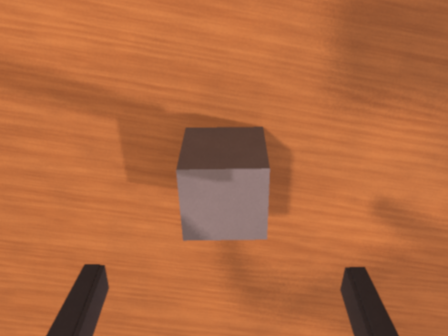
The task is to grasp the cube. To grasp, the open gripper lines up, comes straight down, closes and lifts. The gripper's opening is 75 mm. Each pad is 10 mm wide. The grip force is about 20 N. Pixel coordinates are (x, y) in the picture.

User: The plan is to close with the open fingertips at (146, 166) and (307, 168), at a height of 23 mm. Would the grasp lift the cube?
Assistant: Yes.
